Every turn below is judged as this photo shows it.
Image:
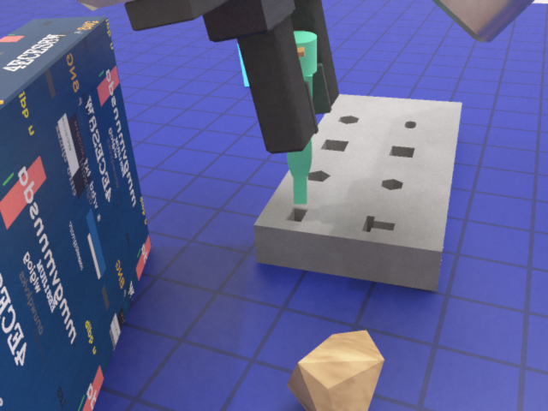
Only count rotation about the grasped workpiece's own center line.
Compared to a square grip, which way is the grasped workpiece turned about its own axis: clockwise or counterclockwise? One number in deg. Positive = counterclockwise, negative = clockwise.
+15
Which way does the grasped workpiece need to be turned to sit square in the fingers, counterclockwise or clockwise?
Clockwise
